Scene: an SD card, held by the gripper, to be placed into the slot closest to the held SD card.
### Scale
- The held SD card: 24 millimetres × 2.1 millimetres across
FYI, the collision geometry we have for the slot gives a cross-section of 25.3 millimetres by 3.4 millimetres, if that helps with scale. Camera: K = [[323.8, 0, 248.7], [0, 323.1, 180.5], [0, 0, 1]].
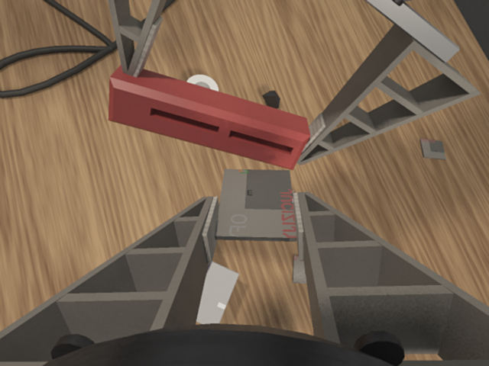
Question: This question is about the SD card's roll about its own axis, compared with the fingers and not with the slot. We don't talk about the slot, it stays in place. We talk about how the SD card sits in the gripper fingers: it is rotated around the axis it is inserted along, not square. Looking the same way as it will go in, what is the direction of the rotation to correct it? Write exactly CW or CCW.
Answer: CCW
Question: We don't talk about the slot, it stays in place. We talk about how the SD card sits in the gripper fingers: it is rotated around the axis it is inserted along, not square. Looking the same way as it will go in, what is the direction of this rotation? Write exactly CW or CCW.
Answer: CW
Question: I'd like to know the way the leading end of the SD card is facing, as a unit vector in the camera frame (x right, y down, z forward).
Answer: [0.03, -0.64, 0.77]
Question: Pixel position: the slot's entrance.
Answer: [261, 142]
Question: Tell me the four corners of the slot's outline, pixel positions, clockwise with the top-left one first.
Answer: [230, 130], [293, 147], [290, 154], [228, 137]
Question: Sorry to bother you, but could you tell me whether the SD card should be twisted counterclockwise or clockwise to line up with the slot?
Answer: Clockwise
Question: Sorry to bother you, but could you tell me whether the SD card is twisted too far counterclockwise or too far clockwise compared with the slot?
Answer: Counterclockwise
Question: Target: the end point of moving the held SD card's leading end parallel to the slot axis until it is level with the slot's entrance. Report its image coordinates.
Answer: [257, 154]
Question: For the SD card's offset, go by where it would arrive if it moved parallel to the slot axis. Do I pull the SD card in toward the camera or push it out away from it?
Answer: Pull it in toward the camera, 6 mm.
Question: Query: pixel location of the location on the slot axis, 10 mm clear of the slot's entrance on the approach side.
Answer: [261, 158]
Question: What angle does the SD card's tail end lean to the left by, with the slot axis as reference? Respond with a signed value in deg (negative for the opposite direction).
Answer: 0
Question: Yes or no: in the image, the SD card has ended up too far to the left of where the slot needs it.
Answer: Yes
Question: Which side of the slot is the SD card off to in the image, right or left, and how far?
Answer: Left, 1 mm
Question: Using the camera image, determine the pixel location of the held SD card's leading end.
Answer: [257, 171]
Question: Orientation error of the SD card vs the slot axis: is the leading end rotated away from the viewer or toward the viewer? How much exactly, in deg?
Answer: 0°
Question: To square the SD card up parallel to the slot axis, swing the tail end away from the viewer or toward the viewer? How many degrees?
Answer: 0°
